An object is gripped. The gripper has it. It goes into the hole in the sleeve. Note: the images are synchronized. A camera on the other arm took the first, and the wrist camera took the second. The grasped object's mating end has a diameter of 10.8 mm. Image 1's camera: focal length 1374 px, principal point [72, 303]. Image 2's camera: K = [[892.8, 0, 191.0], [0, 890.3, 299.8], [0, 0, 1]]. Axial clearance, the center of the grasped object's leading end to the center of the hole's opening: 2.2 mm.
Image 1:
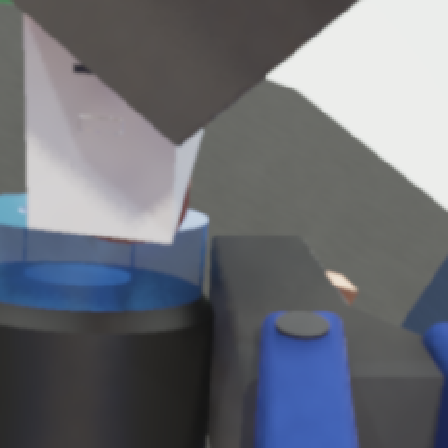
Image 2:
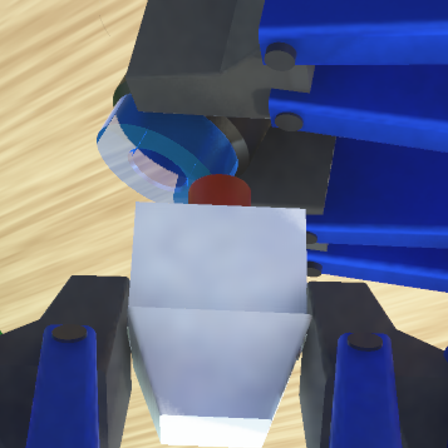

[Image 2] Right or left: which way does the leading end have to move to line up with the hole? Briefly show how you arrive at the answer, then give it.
Leading end at [219, 190], hole at [157, 170]
Gap along the axis ≈ 2.2 mm
Pushed straight in, it lands at [225, 180]
Its miss has a component of 63.4 px right
Scale that way ≈ 5.6 px/mm
Offset = 63.4 / 5.6 = 11.3 mm
So: Left
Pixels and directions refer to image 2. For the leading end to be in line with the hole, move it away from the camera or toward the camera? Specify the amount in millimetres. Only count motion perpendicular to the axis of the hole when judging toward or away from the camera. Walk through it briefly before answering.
Image 2: leading end at [219, 190], hole at [157, 170]
Image 1: leading end at [127, 212], hole at [81, 212]
Let g be the gap along the axis, d the offset away from image 2's camera, and s the offset to the right in image 2
s ≈ 11.3 mm
In image 2 it looks -2.6 mm out along the axis: 0.89 g + 0.45 d - 0.02 s = -2.6
In image 1 it looks 4.2 mm across the axis (right is positive): -0.91 d - 0.41 s = 4.2
Solving: g = 2.2 mm, d = -9.7 mm
So: 9.7 mm away
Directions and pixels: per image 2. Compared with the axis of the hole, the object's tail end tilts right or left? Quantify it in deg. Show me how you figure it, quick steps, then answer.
Leading end at [219, 190]
30 mm back along its center line: [215, 351]
If it were straight, that would be at [140, 335]
The difference has a component of 71.7 px right
At about 6.21 px/mm, that's 71.7 / 6.21 = 11.5 mm
Its tail end leans asin(11.5 / 30) = 23° that way, so its leading end points left
So: 23° right
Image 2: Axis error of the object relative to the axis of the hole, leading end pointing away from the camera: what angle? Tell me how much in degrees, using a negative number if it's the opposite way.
8
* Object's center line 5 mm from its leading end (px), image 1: [129, 164]
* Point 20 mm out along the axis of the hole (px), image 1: [91, 9]
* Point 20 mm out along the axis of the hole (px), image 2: [106, 259]
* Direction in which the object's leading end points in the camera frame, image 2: [0.04, -0.91, 0.42]
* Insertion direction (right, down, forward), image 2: [0.44, -0.83, 0.35]
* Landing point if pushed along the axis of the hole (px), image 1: [126, 236]
